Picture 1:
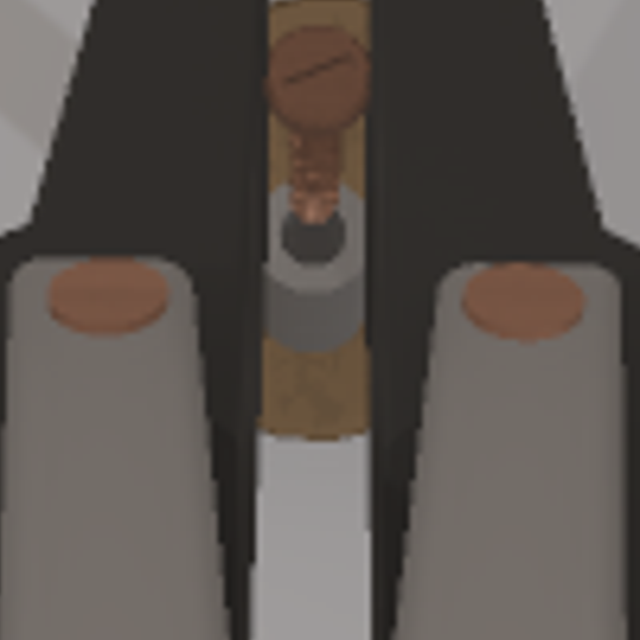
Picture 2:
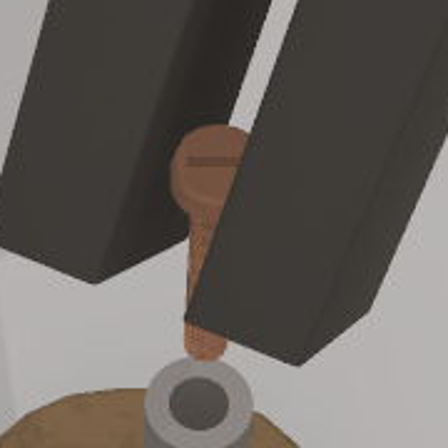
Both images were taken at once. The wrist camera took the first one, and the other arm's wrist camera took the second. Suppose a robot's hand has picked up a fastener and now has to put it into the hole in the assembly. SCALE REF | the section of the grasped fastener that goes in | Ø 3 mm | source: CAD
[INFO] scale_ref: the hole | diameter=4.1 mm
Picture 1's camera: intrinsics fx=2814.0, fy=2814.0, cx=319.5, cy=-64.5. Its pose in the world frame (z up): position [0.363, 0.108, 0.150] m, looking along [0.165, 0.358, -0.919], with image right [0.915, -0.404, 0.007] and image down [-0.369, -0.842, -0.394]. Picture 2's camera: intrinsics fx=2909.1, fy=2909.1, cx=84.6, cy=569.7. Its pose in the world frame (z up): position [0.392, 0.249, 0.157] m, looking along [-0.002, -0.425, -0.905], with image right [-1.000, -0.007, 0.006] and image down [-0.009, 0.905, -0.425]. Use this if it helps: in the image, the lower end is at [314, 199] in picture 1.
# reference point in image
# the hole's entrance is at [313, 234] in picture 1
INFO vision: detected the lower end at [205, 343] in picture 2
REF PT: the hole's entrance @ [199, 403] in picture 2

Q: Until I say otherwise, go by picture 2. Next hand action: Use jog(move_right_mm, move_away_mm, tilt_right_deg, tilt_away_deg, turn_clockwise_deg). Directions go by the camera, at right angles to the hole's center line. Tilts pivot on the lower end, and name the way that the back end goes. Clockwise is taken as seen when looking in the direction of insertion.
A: jog(-0.1, -0.3, 0, 0, 0)

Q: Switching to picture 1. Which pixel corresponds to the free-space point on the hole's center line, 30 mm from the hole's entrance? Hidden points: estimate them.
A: [316, 62]

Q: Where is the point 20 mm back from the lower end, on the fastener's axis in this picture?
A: [318, 82]

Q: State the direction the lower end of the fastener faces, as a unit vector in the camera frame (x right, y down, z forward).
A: [-0.01, 0.39, 0.92]

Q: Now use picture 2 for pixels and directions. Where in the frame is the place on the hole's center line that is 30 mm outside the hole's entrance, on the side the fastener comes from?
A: [220, 159]

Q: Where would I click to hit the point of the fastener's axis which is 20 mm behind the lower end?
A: [218, 175]

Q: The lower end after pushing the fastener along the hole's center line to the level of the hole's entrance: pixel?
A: [200, 400]

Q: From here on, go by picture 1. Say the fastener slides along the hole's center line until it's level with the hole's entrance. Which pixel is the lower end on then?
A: [313, 238]

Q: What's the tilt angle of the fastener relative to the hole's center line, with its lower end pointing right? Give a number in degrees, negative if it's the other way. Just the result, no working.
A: 0
